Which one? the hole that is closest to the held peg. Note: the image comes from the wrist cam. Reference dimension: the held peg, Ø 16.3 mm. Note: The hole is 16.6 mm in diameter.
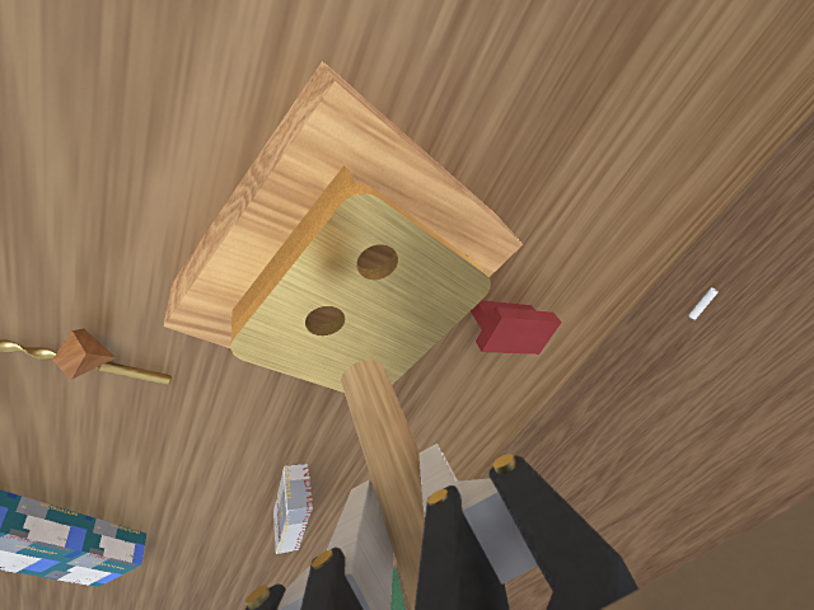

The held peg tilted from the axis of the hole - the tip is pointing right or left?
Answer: Left

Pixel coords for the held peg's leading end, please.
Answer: (363, 375)

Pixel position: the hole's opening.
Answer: (325, 321)

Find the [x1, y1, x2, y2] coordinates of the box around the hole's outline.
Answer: [305, 306, 345, 335]

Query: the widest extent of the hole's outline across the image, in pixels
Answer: 40 px

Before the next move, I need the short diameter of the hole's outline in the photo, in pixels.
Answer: 29 px

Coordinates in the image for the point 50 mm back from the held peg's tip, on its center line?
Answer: (411, 510)

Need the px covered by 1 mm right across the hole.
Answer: 2.4

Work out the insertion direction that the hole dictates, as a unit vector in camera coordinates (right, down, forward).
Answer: [-0.28, -0.63, 0.72]

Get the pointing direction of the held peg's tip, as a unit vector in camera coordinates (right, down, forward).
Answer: [-0.34, -0.64, 0.69]

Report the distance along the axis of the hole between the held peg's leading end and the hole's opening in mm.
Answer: 33.9 mm

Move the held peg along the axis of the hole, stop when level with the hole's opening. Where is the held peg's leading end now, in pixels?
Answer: (346, 314)

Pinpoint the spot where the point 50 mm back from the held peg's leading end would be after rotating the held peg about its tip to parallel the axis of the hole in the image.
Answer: (400, 512)

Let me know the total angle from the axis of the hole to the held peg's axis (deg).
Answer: 4°
